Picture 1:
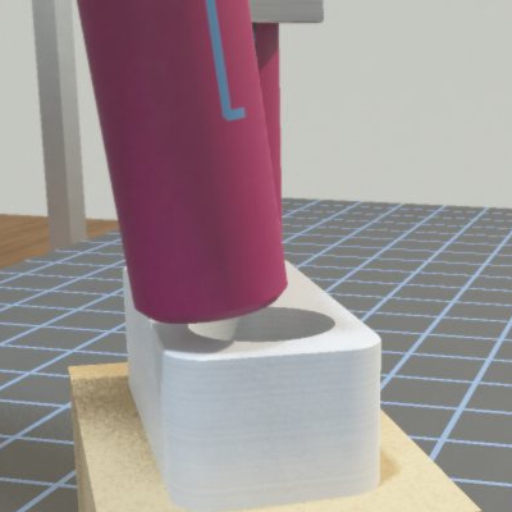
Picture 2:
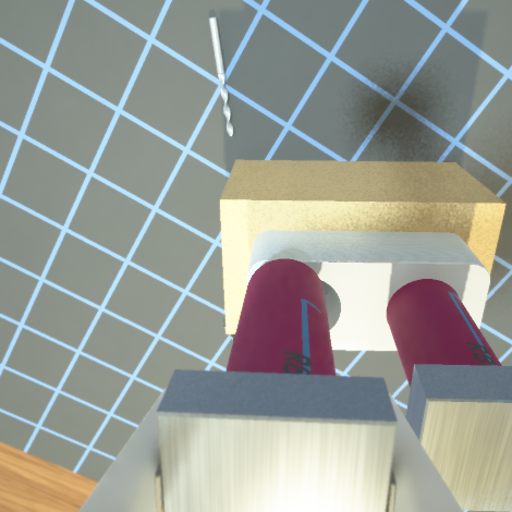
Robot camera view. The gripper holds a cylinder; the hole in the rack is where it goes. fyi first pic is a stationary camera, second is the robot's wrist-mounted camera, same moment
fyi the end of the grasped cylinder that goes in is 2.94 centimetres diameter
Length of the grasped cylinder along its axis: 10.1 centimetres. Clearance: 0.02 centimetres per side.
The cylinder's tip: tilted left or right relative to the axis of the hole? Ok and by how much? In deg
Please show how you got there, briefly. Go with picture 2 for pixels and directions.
Tip at x=285, y=293
50 mm back along its center line: x=281, y=363
If it were straight, that would be at x=283, y=381
The difference has a component of 1.8 px left
At about 3.51 px/mm, that's 1.8 / 3.51 = 0.5 mm
Its rear end leans asin(0.5 / 50) = 1° that way, so its tip points right
So: Right, 1°
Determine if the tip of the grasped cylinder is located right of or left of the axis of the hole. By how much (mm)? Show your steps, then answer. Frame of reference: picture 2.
Tip at x=285, y=293, hole at x=304, y=309
Gap along the axis ≈ 6.5 mm
Pushed straight in, it lands at x=285, y=284
Its miss has a component of 18.6 px left
Scale that way ≈ 2.5 px/mm
Offset = 18.6 / 2.5 = 7.4 mm
So: Left, 7.4 mm
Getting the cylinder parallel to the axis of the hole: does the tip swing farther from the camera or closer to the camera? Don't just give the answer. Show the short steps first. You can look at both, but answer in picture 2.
If it were straight, the cylinder would be seen about 30° from end-on
It's seen about 23° from end-on
Its rear end leans 30 - 23 = 7° closer to the camera, so its tip points farther from the camera
So: Closer
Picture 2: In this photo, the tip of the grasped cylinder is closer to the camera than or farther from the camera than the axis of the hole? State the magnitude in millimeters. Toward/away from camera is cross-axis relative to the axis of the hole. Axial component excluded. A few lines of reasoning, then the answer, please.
Picture 2: tip at x=285, y=293, hole at x=304, y=309
Picture 1: tip at x=213, y=303, hole at x=262, y=323
Let g be the gap along the axis, d the offset away from picture 2's camera, and s the offset to the right in picture 2
s ≈ -7.4 mm
In picture 2 it looks -6.4 mm out along the axis: 0.54 g + 0.84 d + 0.03 s = -6.4
In picture 1 it looks 3.9 mm out along the axis: 0.97 g + 0.06 d + 0.23 s = 3.9
Solving: g = 6.5 mm, d = -11.5 mm
So: Closer, 11.5 mm
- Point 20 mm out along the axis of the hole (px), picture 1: x=260, y=225
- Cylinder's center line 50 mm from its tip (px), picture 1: x=168, y=33
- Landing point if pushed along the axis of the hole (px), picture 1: x=214, y=336
